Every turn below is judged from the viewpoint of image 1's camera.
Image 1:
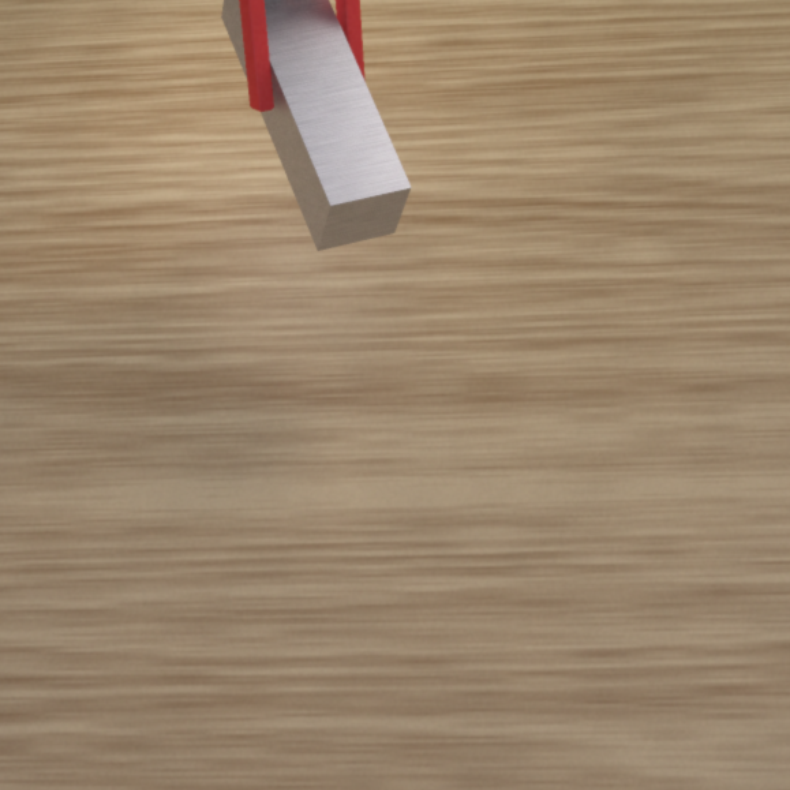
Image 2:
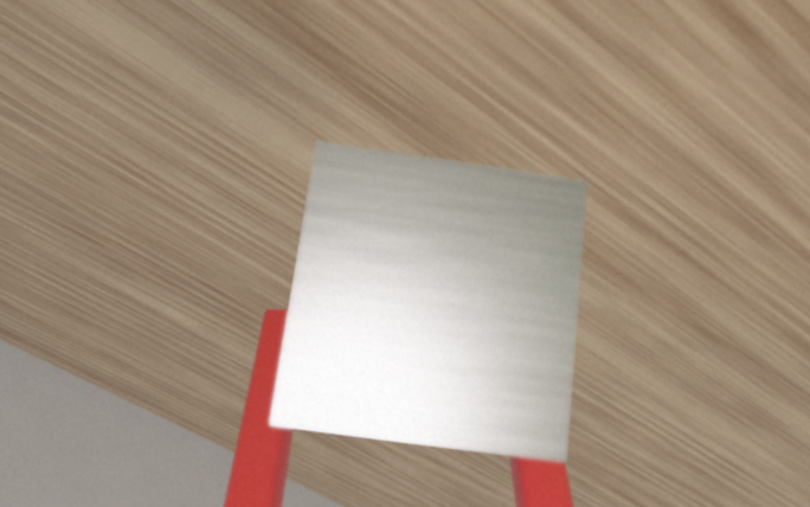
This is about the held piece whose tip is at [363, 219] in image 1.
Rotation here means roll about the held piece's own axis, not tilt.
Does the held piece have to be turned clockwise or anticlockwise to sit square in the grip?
clockwise
